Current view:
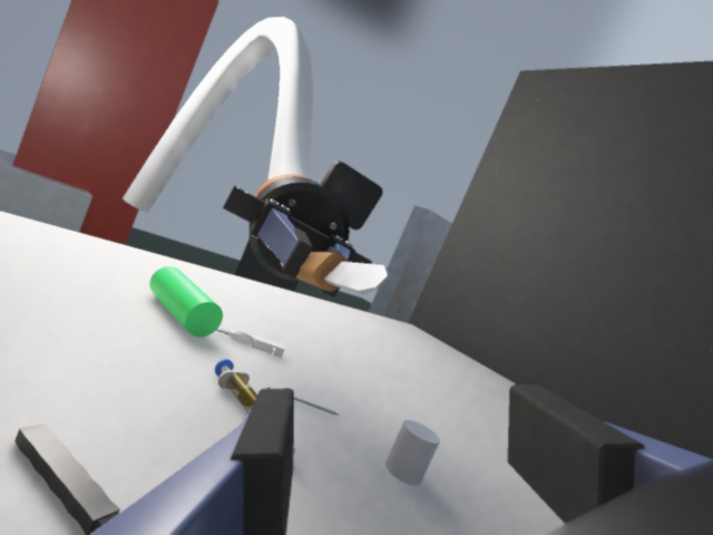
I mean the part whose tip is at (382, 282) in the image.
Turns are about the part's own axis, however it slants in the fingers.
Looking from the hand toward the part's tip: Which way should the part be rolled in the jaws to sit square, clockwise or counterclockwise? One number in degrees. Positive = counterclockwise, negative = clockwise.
-19
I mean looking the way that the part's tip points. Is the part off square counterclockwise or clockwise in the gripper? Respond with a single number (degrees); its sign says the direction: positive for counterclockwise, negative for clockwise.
19
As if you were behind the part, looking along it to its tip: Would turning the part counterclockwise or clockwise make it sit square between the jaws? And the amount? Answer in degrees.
19 degrees clockwise
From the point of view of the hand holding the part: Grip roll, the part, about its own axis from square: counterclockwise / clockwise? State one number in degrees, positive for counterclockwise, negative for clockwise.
19
